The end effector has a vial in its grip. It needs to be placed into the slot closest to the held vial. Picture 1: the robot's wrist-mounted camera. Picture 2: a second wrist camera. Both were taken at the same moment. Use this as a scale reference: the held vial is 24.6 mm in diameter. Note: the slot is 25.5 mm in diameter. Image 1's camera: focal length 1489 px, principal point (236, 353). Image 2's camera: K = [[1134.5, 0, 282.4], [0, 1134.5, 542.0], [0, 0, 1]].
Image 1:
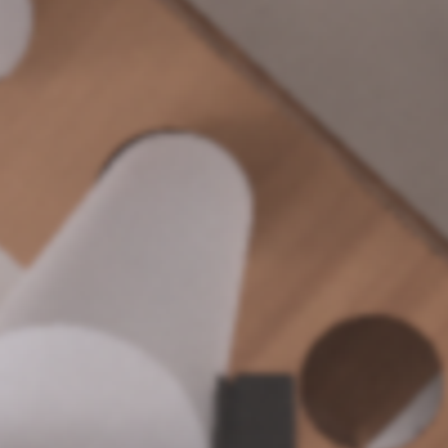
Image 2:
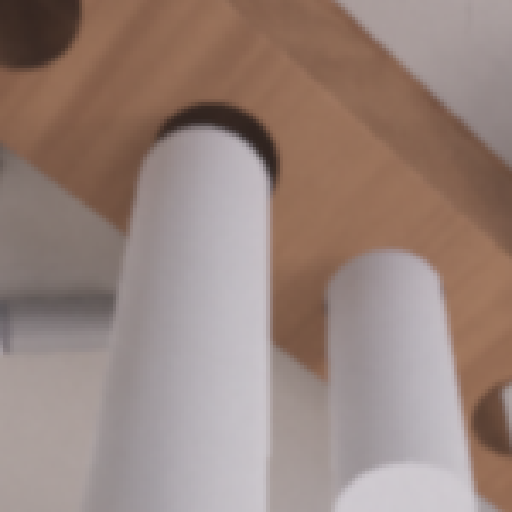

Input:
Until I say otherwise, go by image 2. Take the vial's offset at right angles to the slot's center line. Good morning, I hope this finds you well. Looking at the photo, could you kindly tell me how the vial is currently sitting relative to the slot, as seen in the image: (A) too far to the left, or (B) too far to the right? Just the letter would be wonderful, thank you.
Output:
A
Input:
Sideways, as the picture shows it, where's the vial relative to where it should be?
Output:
Too far left
